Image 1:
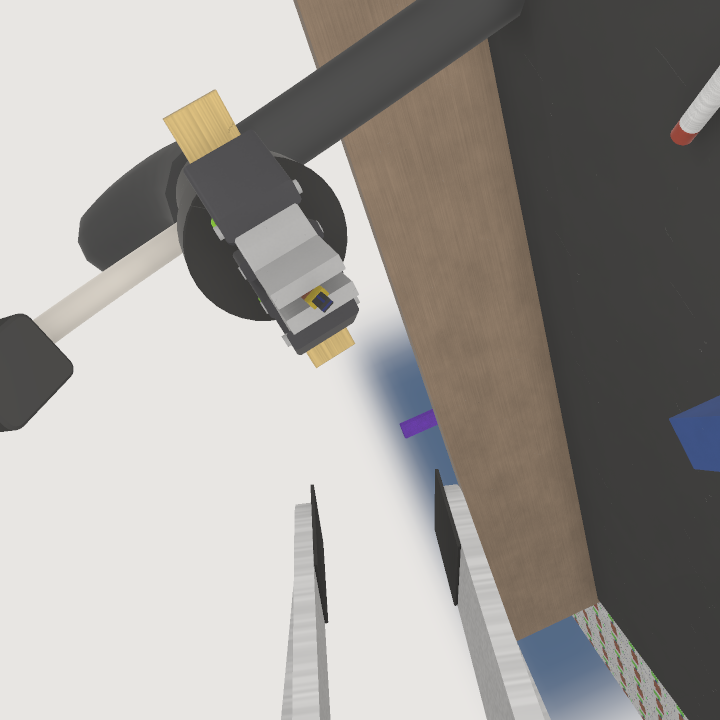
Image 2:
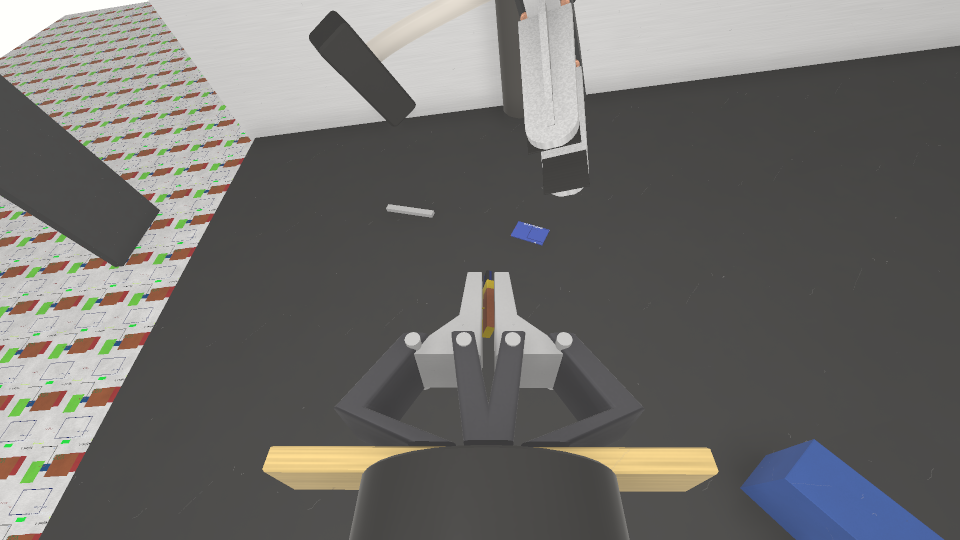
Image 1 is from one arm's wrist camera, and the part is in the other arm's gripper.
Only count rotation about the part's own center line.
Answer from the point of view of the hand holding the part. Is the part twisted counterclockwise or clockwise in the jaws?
Clockwise

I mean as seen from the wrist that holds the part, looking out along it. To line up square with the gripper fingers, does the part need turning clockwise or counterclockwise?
Counterclockwise
